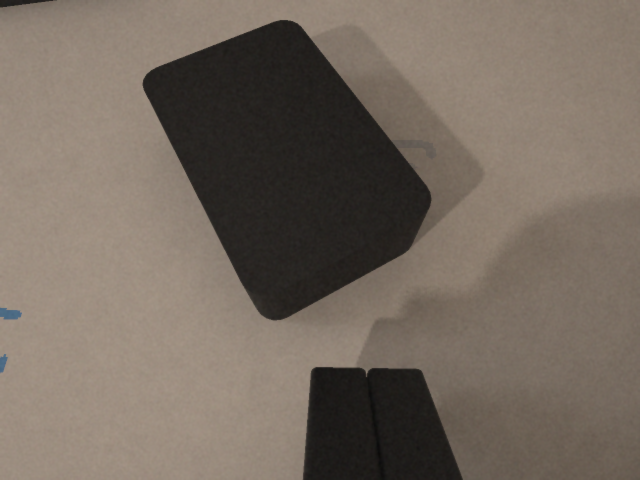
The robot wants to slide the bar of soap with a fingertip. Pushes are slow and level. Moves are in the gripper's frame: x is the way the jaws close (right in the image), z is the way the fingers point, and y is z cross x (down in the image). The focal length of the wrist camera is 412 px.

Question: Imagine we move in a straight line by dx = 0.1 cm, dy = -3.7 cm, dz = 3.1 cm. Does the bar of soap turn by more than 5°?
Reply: Yes.

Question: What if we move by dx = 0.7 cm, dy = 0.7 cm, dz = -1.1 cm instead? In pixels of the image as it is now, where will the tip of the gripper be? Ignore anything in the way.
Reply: (400, 443)

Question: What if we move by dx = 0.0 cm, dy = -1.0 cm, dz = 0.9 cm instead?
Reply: (364, 332)

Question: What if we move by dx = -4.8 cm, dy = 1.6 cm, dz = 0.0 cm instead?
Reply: (182, 434)
